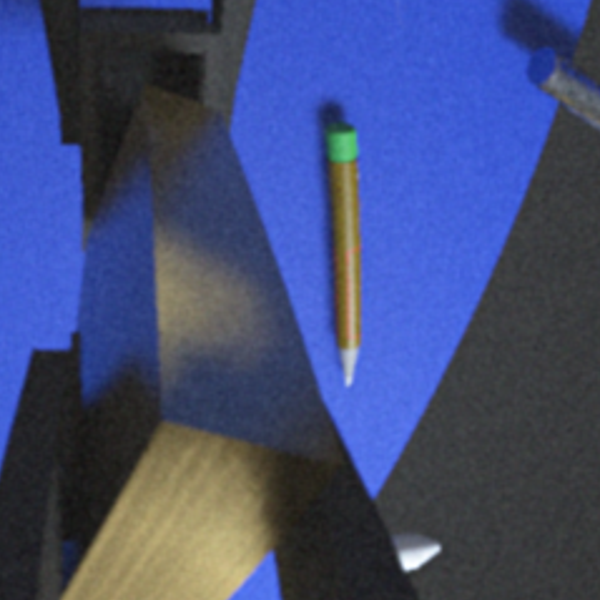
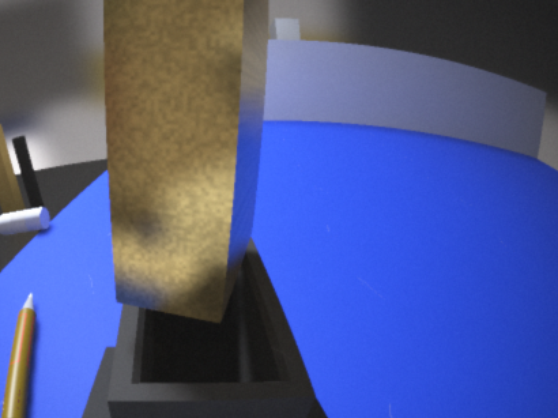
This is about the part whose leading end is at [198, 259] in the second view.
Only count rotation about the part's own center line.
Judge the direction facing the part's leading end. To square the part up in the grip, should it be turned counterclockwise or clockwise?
clockwise

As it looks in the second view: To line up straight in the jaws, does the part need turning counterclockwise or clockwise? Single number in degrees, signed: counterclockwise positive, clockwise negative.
19
